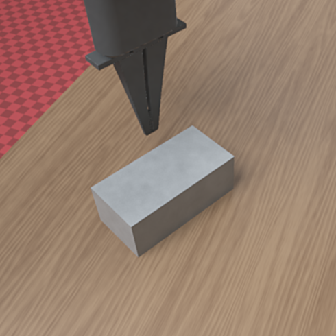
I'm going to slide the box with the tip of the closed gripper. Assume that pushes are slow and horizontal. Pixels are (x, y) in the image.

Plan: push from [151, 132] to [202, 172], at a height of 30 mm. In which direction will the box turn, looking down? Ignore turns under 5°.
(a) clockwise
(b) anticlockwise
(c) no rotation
a
